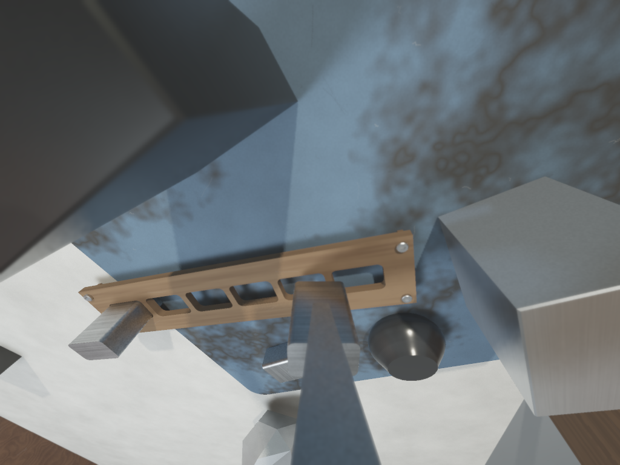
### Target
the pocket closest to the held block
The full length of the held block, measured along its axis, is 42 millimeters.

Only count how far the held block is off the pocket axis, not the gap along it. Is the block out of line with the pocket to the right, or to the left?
right
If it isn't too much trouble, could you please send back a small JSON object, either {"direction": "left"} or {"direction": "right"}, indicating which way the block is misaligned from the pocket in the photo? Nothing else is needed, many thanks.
{"direction": "right"}
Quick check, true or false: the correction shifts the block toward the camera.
False
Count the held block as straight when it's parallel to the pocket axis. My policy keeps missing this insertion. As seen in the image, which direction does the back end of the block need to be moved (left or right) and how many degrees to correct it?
Left, 4 degrees
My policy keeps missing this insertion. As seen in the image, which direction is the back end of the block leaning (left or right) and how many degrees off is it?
Right, 4 degrees
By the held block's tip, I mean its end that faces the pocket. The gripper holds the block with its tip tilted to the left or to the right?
The tip is tilted to the left.
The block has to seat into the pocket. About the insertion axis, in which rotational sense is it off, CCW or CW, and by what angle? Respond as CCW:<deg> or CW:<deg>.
CW:15
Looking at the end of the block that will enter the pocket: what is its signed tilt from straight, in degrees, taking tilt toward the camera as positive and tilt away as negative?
-12°
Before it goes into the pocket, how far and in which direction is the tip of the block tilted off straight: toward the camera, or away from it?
12° away from the camera
